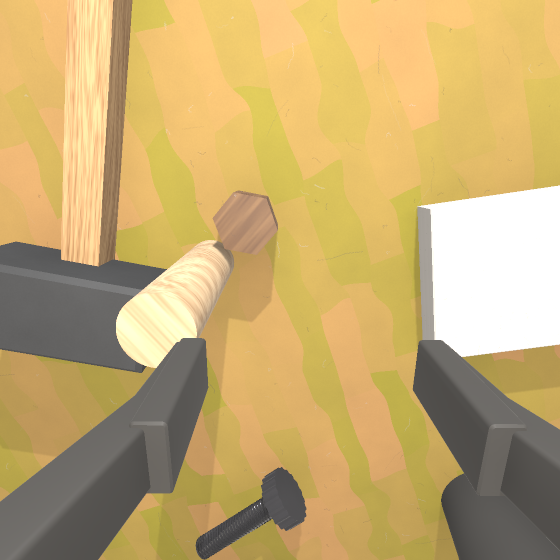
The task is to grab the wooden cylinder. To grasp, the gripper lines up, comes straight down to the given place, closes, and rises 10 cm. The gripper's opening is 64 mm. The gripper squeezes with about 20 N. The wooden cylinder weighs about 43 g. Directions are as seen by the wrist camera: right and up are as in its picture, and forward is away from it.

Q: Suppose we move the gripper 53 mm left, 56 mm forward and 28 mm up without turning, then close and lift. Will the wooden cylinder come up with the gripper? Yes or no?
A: Yes

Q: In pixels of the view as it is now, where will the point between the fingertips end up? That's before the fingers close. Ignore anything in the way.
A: (185, 275)

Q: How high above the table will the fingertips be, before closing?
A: 68 mm

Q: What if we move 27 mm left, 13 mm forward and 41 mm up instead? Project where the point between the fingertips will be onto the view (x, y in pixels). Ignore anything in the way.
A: (228, 237)

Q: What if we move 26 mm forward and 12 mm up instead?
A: (305, 316)

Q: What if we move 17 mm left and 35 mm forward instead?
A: (261, 344)

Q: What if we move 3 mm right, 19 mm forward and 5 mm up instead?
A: (314, 338)
